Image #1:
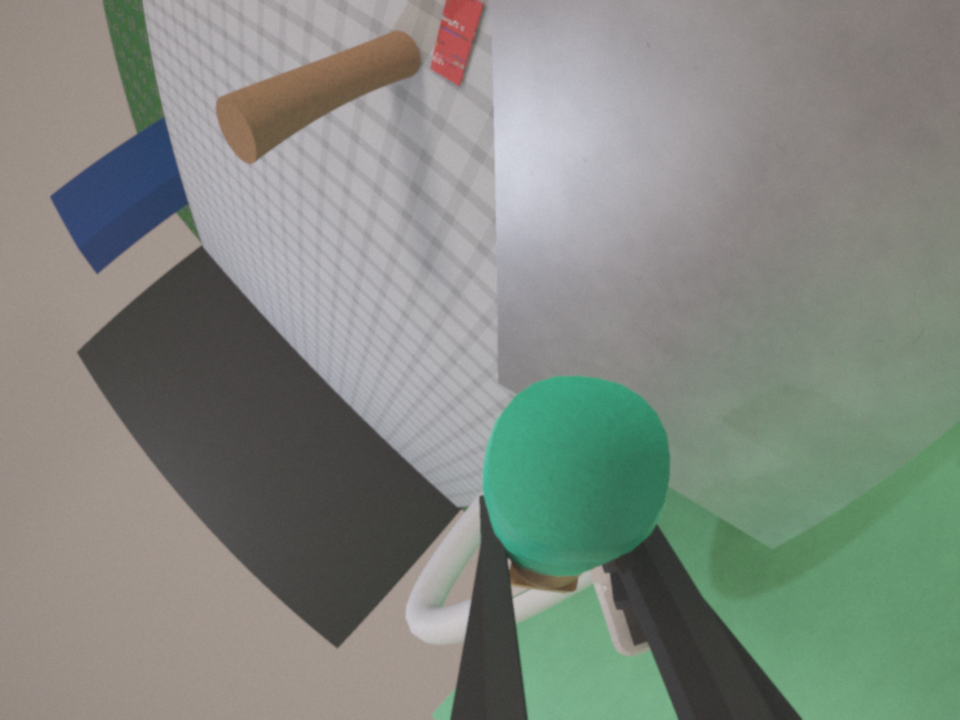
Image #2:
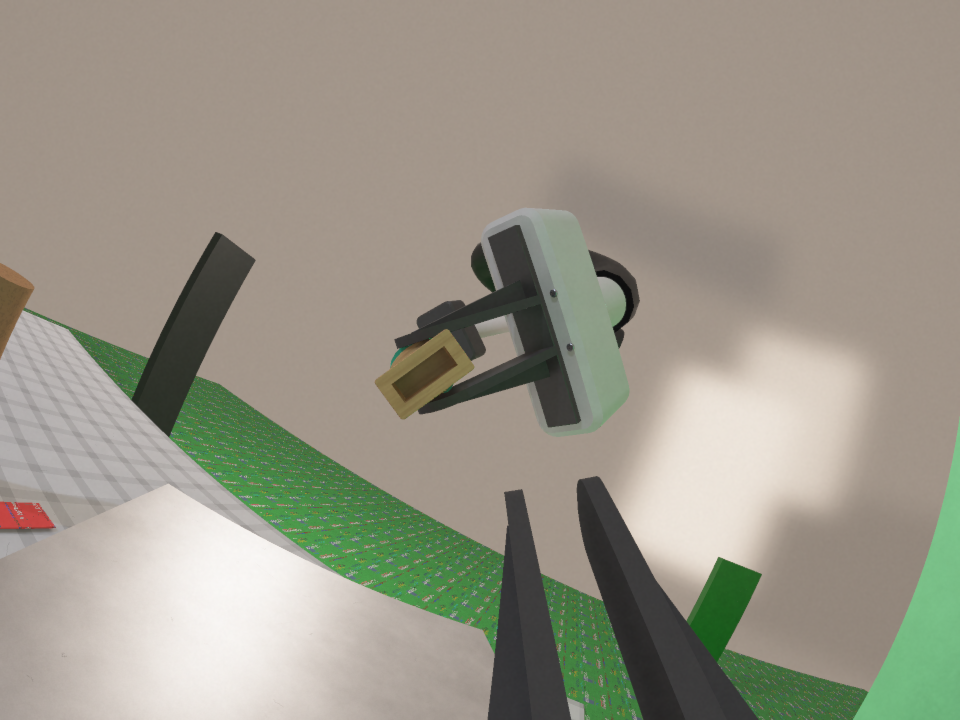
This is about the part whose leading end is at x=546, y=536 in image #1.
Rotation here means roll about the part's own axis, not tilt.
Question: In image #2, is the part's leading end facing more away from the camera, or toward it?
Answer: toward
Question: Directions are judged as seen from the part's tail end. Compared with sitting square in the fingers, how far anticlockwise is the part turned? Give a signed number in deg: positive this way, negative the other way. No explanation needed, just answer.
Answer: -17.6
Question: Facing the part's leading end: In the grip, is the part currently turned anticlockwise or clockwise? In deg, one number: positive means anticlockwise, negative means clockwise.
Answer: 17.6
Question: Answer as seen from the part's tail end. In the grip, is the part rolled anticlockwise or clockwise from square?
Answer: clockwise
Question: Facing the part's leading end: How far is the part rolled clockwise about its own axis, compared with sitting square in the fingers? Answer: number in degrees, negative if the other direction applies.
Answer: -17.6
